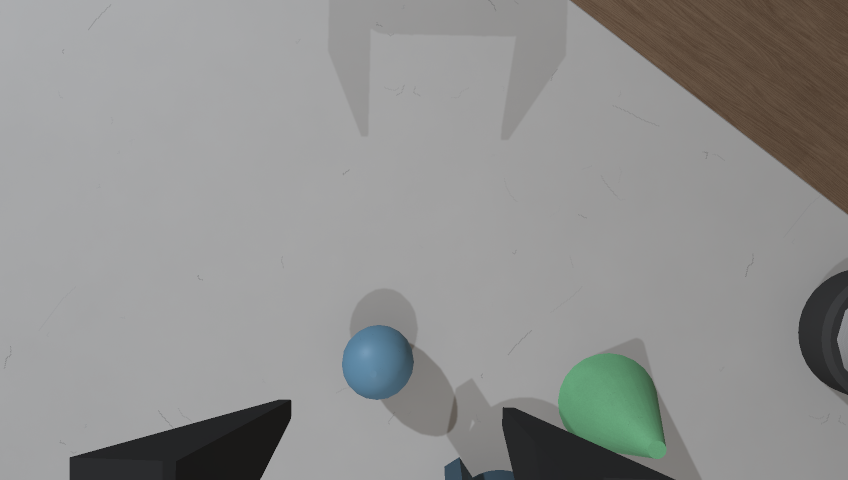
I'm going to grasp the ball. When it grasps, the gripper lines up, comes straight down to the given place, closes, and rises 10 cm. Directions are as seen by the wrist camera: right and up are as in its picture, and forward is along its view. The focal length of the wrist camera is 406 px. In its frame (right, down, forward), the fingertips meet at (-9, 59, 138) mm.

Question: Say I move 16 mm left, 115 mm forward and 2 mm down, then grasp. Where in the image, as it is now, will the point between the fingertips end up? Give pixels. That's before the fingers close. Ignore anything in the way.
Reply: (382, 338)

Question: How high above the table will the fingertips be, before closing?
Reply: 36 mm

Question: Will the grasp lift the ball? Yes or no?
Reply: No

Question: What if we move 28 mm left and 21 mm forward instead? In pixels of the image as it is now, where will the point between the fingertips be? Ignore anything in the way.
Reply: (329, 390)

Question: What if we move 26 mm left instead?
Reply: (320, 412)
